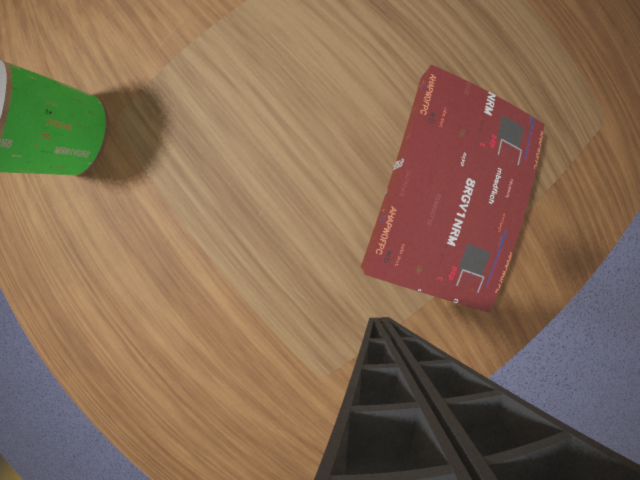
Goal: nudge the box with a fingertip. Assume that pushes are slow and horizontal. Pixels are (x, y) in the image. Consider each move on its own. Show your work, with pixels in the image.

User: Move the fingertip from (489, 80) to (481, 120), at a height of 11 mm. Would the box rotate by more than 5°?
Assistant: Center of mass: (461, 191)
Looking along the push, its line passes 1 mm left of the center of mass.
That leaves almost no lever to turn it.
Answer: No.

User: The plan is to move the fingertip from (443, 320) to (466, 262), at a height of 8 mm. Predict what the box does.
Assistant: Center of mass: (461, 191)
Looking along the push, its line passes 24 mm right of the center of mass.
Pushing on the right turns it counterclockwise.
Answer: It slides, and turns counterclockwise by about 10° (seen from above).

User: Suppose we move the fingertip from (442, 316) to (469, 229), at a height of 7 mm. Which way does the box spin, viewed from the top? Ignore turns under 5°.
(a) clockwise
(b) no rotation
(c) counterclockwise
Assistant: Center of mass: (461, 191)
Looking along the push, its line passes 16 mm right of the center of mass.
Pushing on the right turns it counterclockwise.
Answer: c

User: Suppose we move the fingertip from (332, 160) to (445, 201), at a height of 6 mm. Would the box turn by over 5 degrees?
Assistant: Center of mass: (461, 191)
Looking along the push, its line passes 10 mm right of the center of mass.
Pushing on the right turns it counterclockwise.
Answer: Yes

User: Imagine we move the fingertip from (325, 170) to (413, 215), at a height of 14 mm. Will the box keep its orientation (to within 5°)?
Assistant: Center of mass: (461, 191)
Looking along the push, its line passes 32 mm right of the center of mass.
Pushing on the right turns it counterclockwise.
Answer: No.

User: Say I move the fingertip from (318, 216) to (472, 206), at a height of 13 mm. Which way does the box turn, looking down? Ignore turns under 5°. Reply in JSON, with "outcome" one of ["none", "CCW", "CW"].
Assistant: Center of mass: (461, 191)
Looking along the push, its line passes 11 mm right of the center of mass.
Pushing on the right turns it counterclockwise.
Answer: {"outcome": "CCW"}

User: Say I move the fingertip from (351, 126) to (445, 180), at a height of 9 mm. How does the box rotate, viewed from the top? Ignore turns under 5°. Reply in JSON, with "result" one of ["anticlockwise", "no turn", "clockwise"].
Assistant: Center of mass: (461, 191)
Looking along the push, its line passes 1 mm left of the center of mass.
That leaves almost no lever to turn it.
Answer: {"result": "no turn"}

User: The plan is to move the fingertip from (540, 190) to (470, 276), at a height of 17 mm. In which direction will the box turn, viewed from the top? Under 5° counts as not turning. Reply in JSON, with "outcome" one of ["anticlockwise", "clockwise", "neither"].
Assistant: Center of mass: (461, 191)
Looking along the push, its line passes 46 mm left of the center of mass.
Pushing on the left turns it clockwise.
Answer: {"outcome": "clockwise"}
